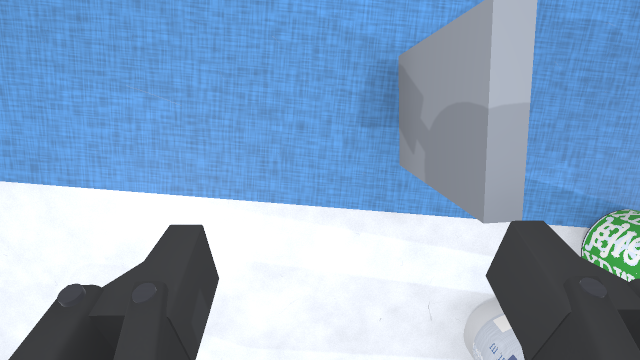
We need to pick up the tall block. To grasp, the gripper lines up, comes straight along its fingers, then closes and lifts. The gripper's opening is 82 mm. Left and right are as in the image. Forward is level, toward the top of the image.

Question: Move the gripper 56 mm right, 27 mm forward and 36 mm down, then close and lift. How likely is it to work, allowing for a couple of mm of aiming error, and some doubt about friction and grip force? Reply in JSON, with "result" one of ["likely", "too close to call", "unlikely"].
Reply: {"result": "likely"}

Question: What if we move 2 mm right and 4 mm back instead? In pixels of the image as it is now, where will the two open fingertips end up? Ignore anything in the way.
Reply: [220, 267] and [502, 264]

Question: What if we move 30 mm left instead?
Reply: [108, 254] and [394, 251]

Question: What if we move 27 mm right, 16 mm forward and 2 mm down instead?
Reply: [304, 197] and [593, 194]

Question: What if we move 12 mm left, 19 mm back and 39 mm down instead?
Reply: [214, 257] and [412, 254]

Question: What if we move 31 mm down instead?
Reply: [237, 219] and [454, 216]

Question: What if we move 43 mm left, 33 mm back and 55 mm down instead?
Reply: [161, 268] and [336, 266]

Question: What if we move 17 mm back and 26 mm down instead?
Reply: [236, 266] and [455, 263]

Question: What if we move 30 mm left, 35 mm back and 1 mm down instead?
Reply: [123, 359] and [387, 355]
